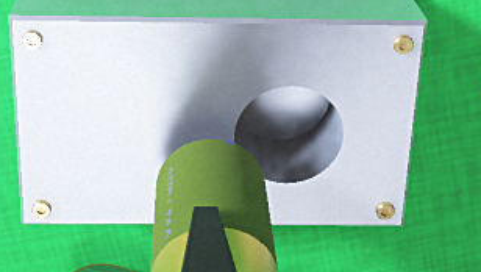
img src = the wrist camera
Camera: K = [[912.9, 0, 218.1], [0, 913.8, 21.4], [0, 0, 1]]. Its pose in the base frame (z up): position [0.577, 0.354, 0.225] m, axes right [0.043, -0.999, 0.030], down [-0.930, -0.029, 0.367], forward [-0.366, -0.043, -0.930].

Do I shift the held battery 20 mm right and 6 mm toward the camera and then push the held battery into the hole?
Yes. It's already straight, so go ahead.
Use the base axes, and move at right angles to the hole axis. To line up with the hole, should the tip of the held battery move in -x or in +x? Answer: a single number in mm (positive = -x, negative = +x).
-9
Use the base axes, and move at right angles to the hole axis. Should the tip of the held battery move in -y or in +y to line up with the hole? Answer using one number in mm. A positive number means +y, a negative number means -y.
-19
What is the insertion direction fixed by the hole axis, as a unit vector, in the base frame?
[0.00, 0.00, -1.00]
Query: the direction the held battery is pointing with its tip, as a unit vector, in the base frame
[0.00, 0.00, -1.00]
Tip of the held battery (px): (210,186)
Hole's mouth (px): (289,135)
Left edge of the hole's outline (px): (234,142)
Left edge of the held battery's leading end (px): (156,192)
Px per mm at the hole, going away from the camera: 3.6
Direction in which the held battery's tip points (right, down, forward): [-0.03, -0.37, 0.93]
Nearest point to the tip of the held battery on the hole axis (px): (292,153)
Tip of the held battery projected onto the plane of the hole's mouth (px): (209,167)
